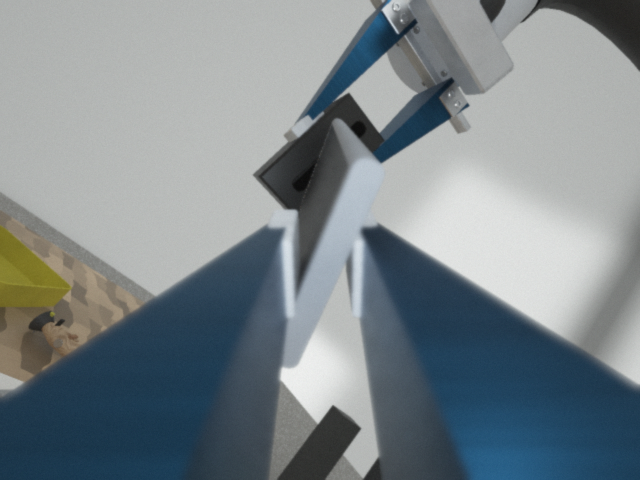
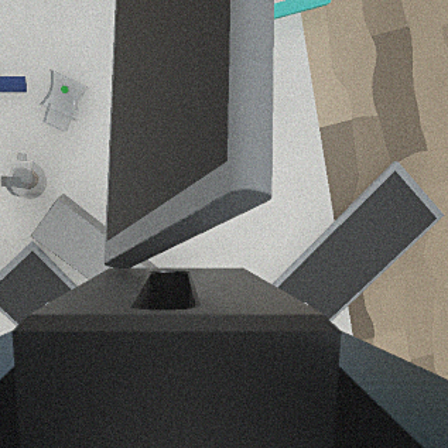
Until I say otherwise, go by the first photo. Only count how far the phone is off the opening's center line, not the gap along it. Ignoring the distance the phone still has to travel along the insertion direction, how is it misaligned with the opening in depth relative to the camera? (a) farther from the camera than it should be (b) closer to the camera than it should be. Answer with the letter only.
b
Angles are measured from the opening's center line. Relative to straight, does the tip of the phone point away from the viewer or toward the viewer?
away
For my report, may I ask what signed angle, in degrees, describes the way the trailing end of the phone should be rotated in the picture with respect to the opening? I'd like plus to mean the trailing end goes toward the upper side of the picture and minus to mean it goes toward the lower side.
+10°
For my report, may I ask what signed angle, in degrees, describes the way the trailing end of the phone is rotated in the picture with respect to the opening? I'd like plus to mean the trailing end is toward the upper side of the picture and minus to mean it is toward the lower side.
-10°
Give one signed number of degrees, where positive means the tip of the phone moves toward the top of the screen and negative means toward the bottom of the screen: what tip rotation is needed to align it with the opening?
-10
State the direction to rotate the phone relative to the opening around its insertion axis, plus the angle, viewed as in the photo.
clockwise, 29°
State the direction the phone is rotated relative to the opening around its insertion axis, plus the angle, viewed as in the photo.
counterclockwise, 29°
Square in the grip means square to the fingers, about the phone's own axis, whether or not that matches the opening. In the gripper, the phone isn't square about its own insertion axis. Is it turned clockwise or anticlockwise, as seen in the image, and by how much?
clockwise, 22°
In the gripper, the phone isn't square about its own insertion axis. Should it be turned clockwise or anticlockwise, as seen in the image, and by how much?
anticlockwise, 22°
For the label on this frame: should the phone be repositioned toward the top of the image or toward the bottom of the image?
Top
